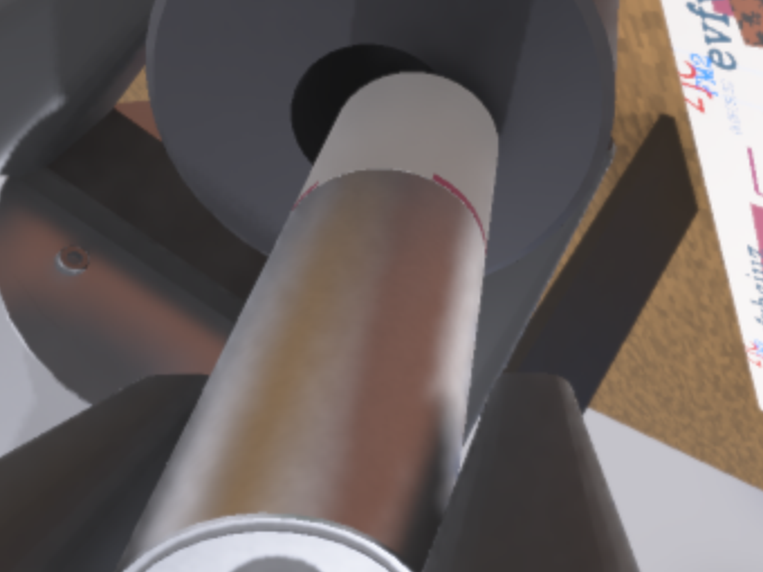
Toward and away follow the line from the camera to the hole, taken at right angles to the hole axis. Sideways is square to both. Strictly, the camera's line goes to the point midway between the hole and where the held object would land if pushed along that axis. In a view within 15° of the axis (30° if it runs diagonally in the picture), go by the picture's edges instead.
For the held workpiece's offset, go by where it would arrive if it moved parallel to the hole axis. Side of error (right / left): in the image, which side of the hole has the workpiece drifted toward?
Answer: Right
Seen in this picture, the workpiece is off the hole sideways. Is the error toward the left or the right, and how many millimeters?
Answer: Toward the right, 6.2 mm
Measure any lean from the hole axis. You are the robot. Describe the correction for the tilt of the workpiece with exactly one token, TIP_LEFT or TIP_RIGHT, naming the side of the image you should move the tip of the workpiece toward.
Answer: TIP_RIGHT
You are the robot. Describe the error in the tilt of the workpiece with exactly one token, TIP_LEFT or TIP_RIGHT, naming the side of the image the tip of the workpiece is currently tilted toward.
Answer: TIP_LEFT
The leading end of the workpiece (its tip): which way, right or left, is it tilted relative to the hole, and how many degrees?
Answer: Left, 4°
